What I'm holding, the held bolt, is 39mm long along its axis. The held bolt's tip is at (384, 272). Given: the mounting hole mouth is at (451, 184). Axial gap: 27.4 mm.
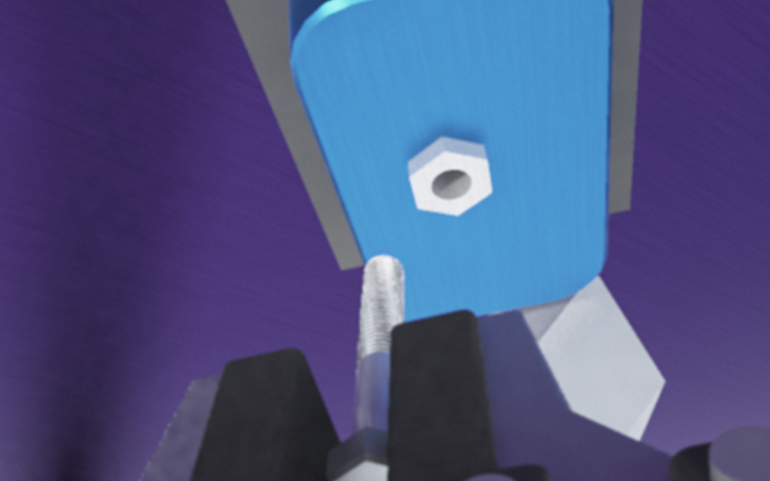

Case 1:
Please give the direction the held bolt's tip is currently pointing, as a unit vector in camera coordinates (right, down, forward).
[0.01, -0.61, 0.79]

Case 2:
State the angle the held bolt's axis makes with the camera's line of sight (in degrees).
29 deg

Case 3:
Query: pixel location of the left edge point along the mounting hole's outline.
(430, 188)

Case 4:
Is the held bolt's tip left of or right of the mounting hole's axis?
Left

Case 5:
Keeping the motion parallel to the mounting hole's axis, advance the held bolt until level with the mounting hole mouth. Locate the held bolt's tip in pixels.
(368, 123)

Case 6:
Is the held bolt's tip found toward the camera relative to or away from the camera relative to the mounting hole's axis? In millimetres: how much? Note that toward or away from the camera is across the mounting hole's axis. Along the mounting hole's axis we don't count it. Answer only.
Toward, 14.4 mm

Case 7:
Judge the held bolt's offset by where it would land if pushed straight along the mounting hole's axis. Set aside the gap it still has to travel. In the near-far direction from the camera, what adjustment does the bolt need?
Move it farther from the camera.

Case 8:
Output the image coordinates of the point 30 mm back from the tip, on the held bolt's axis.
(378, 429)

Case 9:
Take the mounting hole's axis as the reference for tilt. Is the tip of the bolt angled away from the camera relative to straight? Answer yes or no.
yes

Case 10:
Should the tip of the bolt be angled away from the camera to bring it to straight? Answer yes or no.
no

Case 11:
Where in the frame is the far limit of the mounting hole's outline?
(452, 199)

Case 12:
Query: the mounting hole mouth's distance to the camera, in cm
12.9 cm

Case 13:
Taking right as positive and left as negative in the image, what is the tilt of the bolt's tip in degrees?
3°

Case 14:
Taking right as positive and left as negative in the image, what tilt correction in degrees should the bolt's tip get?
-3°
